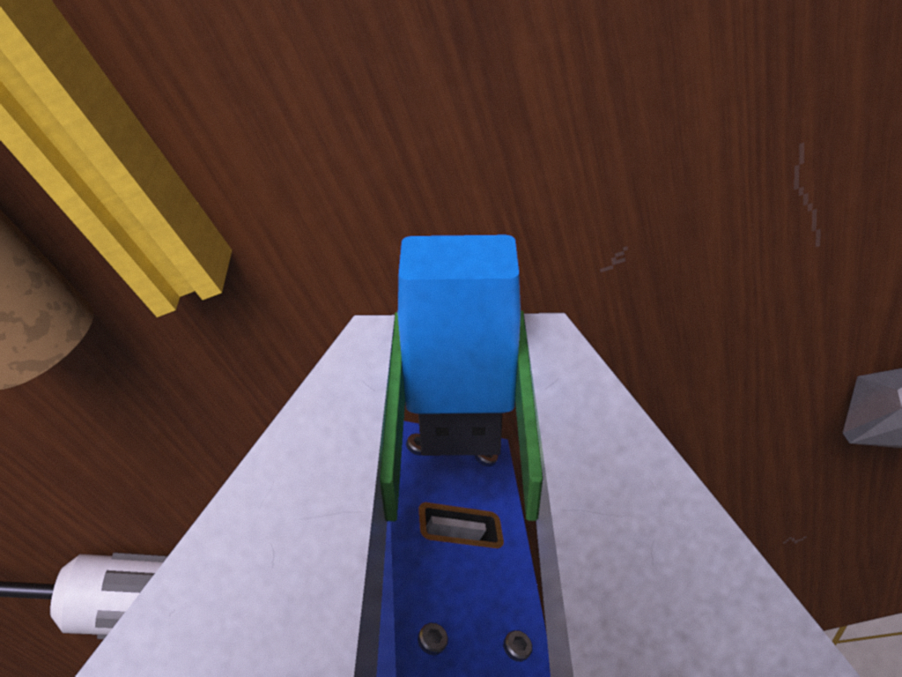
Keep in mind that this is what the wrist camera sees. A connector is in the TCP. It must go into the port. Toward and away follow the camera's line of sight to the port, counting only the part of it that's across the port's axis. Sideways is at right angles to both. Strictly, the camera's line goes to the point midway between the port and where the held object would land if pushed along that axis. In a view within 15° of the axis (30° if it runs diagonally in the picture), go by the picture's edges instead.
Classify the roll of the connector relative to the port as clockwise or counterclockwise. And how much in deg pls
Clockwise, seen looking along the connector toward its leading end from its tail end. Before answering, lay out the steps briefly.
Across its leading end, its midline runs from (421, 445) to (500, 444)
Matched to the port, that would run from (421, 448) to (499, 441)
So it's rolled about 5° clockwise
Answer: 5° clockwise
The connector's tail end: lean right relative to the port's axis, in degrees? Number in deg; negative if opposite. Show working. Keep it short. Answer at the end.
Leading end at (460, 444)
30 mm back along its center line: (458, 289)
If it were straight, that would be at (544, 295)
The difference has a component of 74.3 px left
At about 7.9 px/mm, that's 74.3 / 7.9 = 9.4 mm
Its tail end leans asin(9.4 / 30) = 18° that way, so its leading end points right
Answer: -18
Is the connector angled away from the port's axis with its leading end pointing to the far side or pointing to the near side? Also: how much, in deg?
11° to the far side
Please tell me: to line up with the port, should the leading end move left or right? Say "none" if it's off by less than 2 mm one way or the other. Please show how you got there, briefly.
Leading end at (460, 444), port at (461, 525)
Gap along the axis ≈ 16.1 mm
Pushed straight in, it lands at (426, 506)
Its miss has a component of 39.9 px left
Scale that way ≈ 6.07 px/mm
Offset = 39.9 / 6.07 = 6.6 mm
Answer: right
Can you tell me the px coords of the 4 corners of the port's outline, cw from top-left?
(424, 507), (494, 517), (498, 543), (426, 534)
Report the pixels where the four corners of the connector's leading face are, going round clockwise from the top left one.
(422, 433), (499, 433), (500, 456), (421, 456)
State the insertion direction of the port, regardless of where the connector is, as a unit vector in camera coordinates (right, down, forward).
[-0.35, 0.72, 0.60]
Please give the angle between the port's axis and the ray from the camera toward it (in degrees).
41
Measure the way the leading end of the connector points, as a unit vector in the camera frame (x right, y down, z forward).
[0.02, 0.75, 0.67]
